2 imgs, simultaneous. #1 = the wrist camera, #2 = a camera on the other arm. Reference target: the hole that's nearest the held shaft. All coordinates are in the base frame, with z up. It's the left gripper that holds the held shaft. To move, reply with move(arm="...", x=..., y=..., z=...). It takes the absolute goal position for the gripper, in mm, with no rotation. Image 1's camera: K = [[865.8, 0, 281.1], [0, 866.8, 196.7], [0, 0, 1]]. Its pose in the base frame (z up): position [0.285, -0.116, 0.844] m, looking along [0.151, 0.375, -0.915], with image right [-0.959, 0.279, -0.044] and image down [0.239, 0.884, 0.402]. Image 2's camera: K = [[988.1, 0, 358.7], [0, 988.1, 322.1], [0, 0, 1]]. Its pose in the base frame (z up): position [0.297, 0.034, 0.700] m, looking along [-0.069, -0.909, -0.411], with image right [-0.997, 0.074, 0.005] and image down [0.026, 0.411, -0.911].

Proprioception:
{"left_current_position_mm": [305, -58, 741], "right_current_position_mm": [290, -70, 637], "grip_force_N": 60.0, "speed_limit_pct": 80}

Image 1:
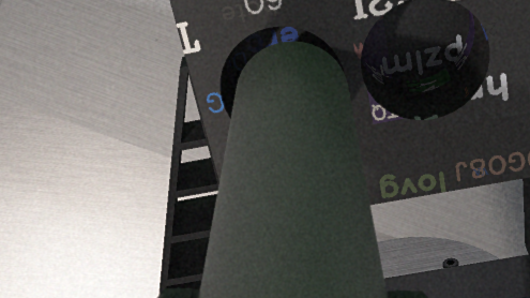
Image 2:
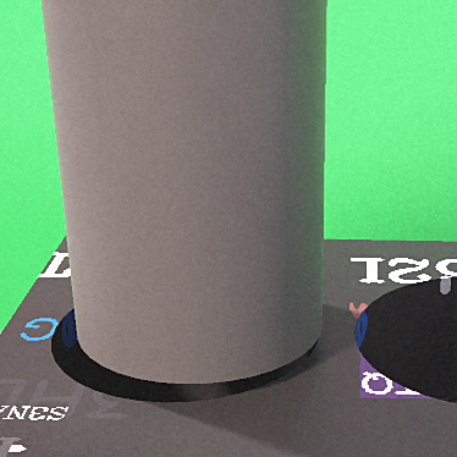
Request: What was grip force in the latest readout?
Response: 60.0 N
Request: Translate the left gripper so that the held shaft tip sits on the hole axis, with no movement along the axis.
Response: move(arm="left", x=307, y=-60, z=741)
